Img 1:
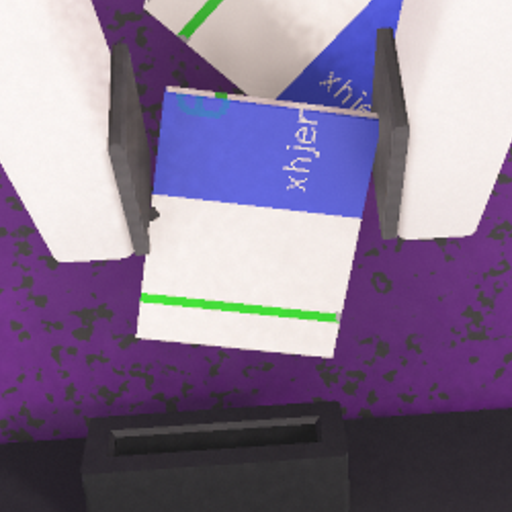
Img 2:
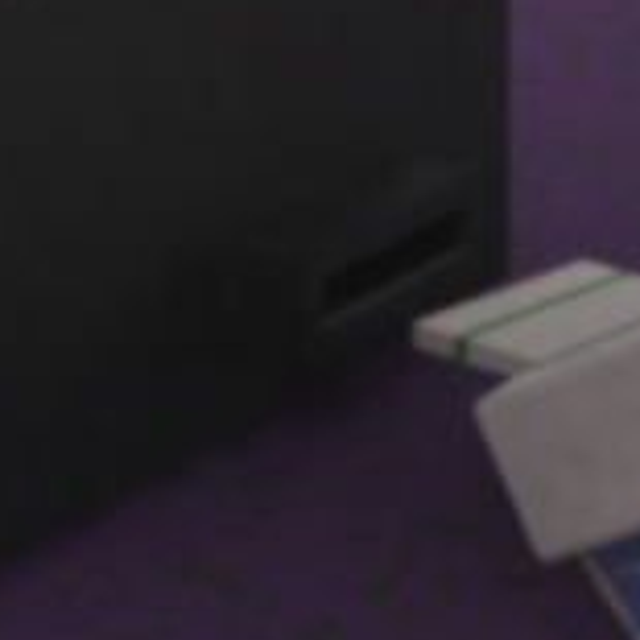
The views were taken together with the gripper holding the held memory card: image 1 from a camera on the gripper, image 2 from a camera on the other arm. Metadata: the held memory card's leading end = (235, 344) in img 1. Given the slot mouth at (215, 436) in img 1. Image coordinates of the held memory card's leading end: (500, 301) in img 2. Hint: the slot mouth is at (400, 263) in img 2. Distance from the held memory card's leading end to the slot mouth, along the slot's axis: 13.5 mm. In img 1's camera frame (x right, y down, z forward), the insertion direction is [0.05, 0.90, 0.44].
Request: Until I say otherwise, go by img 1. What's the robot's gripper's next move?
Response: Tilt the held memory card's tail end 12 degrees left, pivoting on its leading end. Shift the held memory card 3.5 mm left. Then slide it straight in.

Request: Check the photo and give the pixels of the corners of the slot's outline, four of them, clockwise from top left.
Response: (115, 433), (314, 419), (317, 438), (112, 453)

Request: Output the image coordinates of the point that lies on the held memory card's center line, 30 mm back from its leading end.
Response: (271, 119)

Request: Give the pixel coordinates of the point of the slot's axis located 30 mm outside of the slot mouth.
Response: (195, 229)

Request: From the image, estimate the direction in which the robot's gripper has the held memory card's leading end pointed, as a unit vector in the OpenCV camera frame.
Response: [-0.15, 0.89, 0.42]

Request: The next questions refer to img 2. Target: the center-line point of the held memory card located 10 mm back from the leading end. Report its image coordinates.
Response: (580, 325)

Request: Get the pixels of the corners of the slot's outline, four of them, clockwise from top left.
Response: (327, 281), (467, 210), (467, 247), (327, 321)

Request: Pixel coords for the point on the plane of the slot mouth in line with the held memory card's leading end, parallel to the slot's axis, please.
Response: (381, 278)

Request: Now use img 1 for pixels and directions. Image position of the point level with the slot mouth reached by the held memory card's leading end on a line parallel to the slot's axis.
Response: (242, 431)
